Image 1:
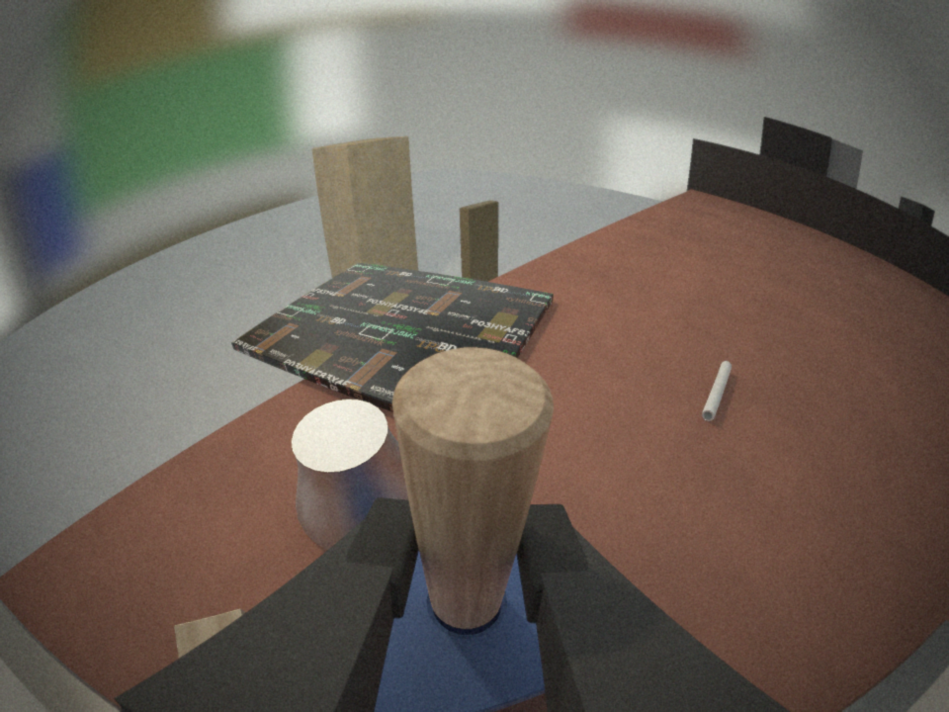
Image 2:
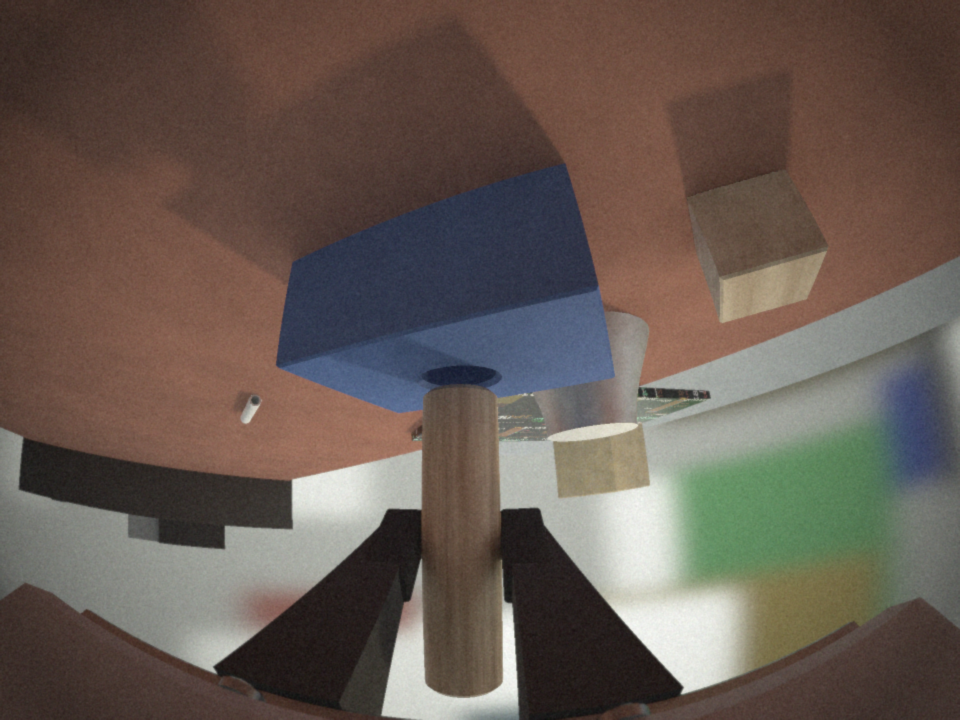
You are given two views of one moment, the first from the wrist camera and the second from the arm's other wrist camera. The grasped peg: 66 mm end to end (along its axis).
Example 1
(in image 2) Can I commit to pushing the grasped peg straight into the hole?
No. Tilt the grasped peg's tail end 3 degrees right, pivoting on its leading end. Then guide it straight in.
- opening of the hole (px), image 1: x=466, y=601
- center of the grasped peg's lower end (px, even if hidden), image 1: x=465, y=597
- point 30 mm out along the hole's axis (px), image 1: x=461, y=549
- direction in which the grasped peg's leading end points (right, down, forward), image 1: [-0.02, 0.80, 0.60]
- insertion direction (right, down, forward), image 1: [0.02, 0.82, 0.57]
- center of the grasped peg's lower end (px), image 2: x=460, y=394
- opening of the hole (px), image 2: x=459, y=380
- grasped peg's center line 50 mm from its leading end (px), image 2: x=462, y=620
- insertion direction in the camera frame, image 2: [-0.06, -0.94, 0.35]
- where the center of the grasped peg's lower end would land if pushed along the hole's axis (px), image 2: x=459, y=380
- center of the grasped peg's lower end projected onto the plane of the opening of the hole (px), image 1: x=466, y=601

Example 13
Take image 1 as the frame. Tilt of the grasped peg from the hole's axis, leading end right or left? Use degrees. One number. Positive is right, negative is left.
-2

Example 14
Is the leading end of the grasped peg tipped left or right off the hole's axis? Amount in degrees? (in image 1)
left, 2 degrees
